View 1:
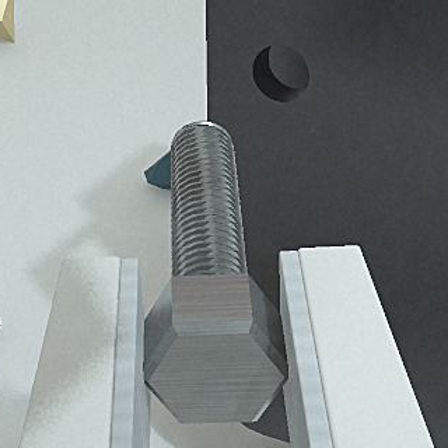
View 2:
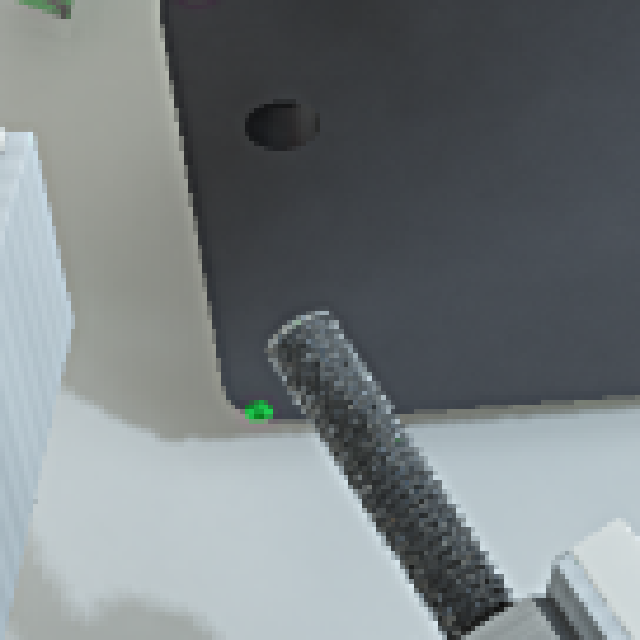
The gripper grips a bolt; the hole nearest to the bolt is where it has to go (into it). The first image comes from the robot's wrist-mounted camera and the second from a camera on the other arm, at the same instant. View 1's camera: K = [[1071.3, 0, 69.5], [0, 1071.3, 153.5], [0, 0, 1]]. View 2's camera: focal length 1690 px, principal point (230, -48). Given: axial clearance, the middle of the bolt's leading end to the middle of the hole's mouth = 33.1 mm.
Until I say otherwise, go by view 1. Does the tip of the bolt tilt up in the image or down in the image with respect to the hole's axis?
Up

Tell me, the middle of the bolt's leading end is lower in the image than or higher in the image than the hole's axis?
Lower

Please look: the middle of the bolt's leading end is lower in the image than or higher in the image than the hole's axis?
Lower
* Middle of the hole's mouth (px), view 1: (280, 73)
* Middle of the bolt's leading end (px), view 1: (201, 146)
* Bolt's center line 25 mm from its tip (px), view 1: (207, 239)
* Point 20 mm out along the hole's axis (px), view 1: (235, 110)
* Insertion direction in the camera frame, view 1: [0.53, -0.37, 0.77]
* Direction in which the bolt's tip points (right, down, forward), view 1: [0.07, -0.52, 0.85]
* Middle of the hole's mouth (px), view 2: (282, 125)
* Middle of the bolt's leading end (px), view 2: (298, 333)
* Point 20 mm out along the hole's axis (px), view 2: (290, 242)
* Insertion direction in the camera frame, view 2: [-0.03, -0.70, 0.71]
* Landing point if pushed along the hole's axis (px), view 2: (284, 131)
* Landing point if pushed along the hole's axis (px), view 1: (280, 80)

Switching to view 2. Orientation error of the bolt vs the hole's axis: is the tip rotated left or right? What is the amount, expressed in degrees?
27° left

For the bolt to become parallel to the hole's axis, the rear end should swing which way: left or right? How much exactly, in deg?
27° left

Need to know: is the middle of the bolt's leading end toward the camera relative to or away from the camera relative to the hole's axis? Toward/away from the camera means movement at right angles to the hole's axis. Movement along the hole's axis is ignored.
Away

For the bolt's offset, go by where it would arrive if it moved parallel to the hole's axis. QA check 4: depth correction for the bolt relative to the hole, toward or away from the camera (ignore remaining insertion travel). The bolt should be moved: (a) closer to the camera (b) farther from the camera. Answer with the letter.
a
